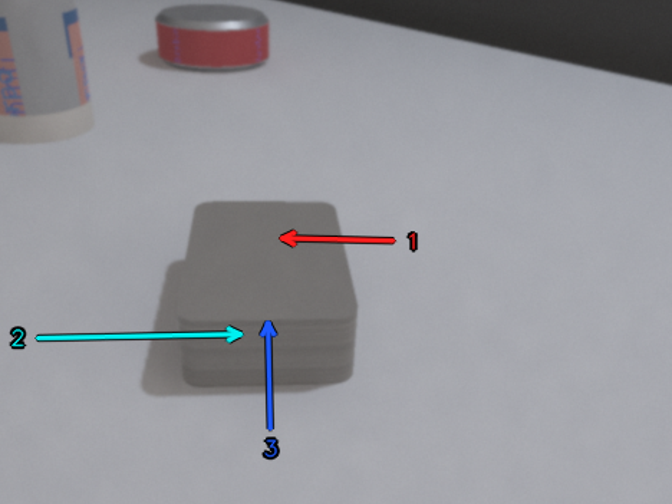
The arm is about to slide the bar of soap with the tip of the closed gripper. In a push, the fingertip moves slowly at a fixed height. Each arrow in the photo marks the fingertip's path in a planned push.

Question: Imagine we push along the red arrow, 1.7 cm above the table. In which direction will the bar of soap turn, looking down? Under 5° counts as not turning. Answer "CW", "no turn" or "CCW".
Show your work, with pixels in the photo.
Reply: The push goes from (392, 240) to (282, 238).
In the photo, it goes mostly left.
The center of mass is at (267, 282). Projected to the push's height, it's at (267, 268).
The push's line passes above the center of mass.
Pushing left, above the center of mass, turns it counterclockwise.
Answer: CCW
